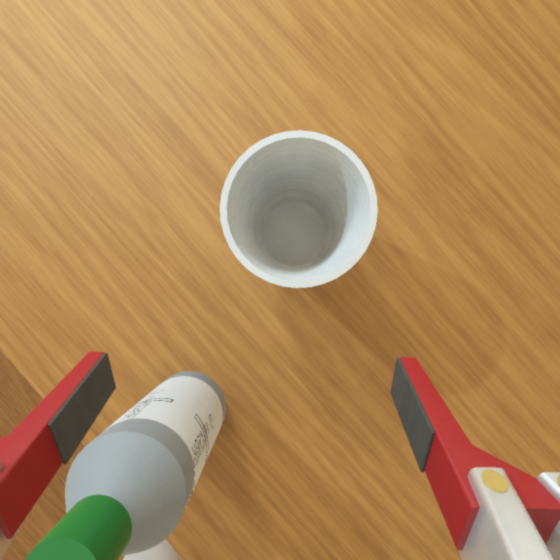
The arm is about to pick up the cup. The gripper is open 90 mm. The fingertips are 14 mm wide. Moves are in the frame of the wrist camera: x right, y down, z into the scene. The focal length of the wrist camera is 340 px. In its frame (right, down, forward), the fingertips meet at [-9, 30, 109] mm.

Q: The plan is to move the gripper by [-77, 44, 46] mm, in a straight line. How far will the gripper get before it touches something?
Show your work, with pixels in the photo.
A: Path of the gripper's tip: [251, 372] to [91, 441]
Height above the table: 167 mm to 122 mm
Nothing is in the way.
Answer: All the way
